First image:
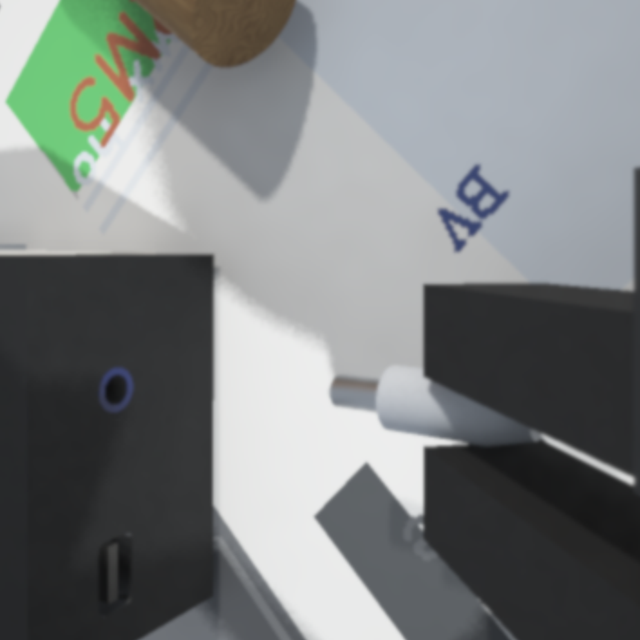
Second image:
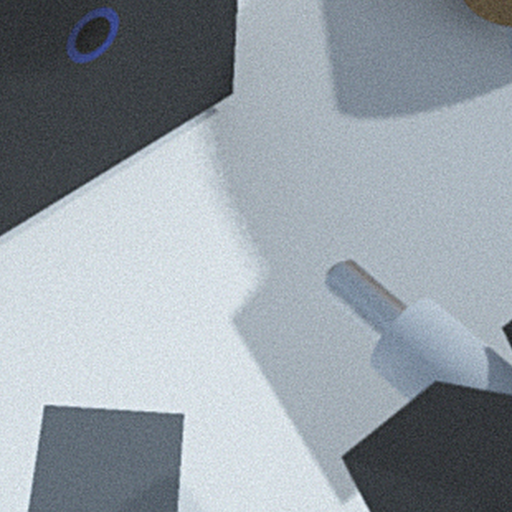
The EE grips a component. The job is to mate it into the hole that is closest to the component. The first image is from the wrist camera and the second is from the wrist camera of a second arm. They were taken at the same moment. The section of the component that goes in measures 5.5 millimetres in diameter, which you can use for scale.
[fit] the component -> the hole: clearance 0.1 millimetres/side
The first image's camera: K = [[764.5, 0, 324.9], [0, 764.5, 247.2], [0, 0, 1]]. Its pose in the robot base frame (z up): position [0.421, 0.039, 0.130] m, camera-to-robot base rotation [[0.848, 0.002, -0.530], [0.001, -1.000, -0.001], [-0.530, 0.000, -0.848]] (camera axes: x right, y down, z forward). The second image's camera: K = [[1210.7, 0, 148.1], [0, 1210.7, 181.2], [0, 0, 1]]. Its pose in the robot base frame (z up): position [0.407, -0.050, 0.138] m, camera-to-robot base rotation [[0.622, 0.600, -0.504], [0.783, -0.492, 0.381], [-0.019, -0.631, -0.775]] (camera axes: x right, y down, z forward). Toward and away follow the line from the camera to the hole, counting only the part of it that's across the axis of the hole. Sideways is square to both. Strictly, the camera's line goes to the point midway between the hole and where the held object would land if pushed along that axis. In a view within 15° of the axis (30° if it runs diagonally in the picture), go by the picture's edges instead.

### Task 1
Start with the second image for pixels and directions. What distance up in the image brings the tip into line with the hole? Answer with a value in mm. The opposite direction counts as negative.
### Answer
1.8

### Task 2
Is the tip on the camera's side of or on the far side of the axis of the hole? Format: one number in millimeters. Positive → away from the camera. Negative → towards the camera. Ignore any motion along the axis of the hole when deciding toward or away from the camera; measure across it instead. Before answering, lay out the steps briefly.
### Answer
The second image: tip at (333, 274), hole at (92, 35)
The first image: tip at (334, 390), hole at (116, 389)
Let g be the gap along the axis, d the offset away from the second image's camera, and s the offset downward in the second image
s ≈ 1.8 mm
In the second image it looks 39.1 mm out along the axis: 0.8 g + 0.6 d = 39.1
In the first image it looks -5.0 mm across the axis (down is positive): -0.7 d + 0.71 s = -5.0
Solving: g = 42.1 mm, d = 9.0 mm
Answer: 9.0
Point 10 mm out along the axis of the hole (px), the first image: (155, 395)
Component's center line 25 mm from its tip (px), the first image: (475, 408)
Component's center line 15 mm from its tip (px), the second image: (429, 357)
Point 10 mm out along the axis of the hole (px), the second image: (141, 79)
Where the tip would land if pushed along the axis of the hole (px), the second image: (113, 72)
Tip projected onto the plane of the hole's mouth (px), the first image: (149, 368)

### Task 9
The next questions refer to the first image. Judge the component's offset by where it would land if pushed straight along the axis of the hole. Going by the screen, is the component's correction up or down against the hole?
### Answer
The correction is down on the screen.

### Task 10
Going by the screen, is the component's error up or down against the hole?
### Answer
The error is up on the screen.
